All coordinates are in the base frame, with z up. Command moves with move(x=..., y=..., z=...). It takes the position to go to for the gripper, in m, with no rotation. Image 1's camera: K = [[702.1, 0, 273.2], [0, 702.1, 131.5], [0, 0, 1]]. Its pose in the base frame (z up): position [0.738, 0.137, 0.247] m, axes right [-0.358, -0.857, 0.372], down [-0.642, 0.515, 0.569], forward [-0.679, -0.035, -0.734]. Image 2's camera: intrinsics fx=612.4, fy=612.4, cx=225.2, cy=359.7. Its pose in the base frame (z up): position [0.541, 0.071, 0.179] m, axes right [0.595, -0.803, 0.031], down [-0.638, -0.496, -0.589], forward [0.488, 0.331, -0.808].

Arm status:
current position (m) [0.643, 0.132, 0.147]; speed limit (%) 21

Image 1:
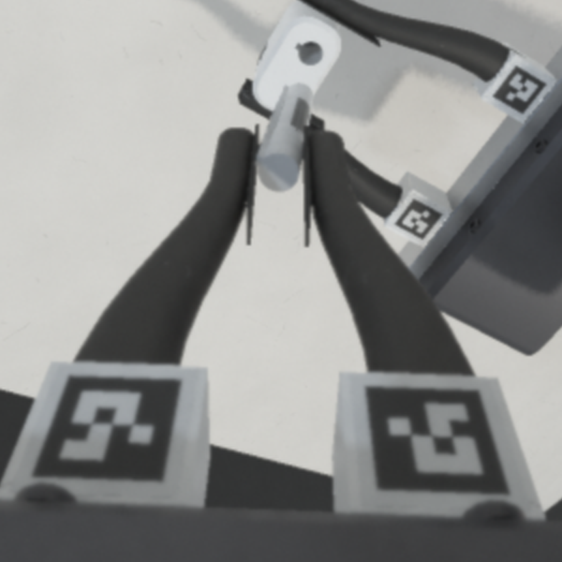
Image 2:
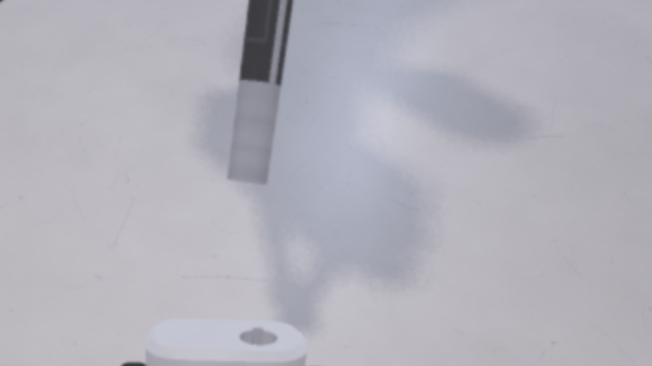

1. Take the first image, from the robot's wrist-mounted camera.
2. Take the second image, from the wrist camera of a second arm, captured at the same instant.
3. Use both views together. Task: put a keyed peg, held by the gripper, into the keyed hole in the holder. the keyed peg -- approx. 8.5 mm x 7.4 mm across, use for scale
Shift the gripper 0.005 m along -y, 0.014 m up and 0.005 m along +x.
move(x=0.648, y=0.127, z=0.161)
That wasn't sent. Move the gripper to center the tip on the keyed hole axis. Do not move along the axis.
move(x=0.644, y=0.128, z=0.148)
